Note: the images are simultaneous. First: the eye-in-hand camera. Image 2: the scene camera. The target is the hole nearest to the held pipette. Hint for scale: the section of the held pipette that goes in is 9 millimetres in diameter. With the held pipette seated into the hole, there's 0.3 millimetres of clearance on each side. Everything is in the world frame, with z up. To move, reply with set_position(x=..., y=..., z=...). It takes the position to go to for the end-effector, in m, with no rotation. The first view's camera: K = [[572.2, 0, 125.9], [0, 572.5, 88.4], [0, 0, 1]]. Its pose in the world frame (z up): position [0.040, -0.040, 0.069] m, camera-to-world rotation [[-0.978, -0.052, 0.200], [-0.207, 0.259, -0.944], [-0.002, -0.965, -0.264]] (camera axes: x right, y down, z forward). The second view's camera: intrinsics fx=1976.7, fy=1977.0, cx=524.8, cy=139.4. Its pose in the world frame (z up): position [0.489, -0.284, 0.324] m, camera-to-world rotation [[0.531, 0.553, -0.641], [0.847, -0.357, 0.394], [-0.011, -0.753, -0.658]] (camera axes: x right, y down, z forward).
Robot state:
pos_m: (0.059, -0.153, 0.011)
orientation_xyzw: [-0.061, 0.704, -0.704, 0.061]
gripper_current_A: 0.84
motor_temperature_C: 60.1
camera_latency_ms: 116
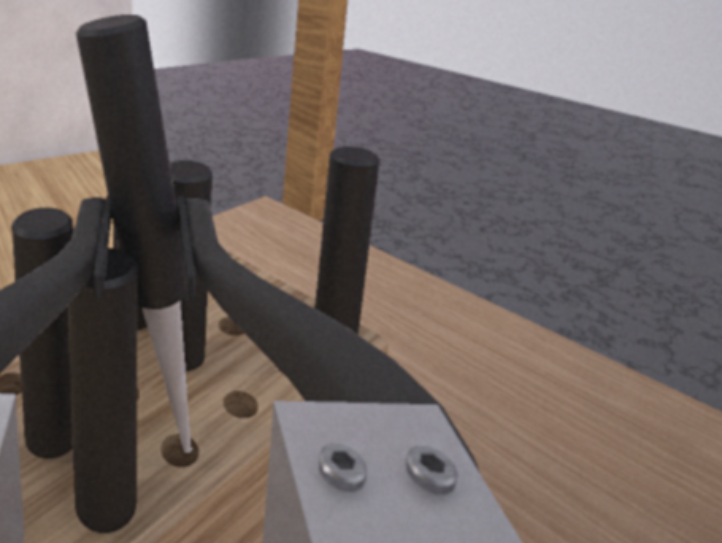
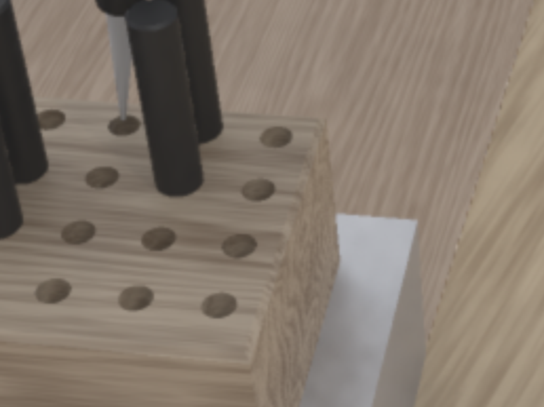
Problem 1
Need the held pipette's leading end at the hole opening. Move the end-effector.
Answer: set_position(x=0.061, y=-0.154, z=0.010)

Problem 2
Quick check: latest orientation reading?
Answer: [-0.061, 0.704, -0.704, 0.061]
